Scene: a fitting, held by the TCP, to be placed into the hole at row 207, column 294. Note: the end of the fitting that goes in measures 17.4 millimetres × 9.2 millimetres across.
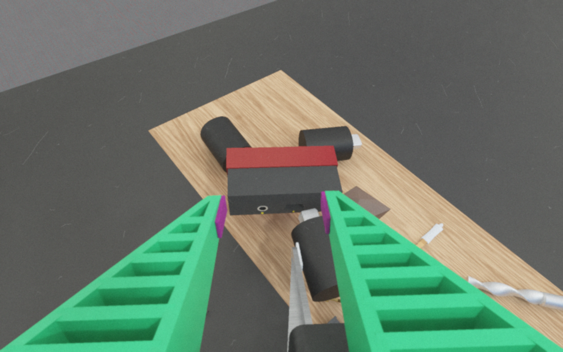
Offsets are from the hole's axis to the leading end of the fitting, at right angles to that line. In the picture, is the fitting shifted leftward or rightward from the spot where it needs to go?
It's shifted rightward.
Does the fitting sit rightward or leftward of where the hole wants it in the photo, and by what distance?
Rightward, 11 mm
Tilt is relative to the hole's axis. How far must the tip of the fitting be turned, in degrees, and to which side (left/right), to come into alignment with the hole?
11 degrees, right
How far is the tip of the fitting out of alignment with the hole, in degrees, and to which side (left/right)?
11 degrees, left
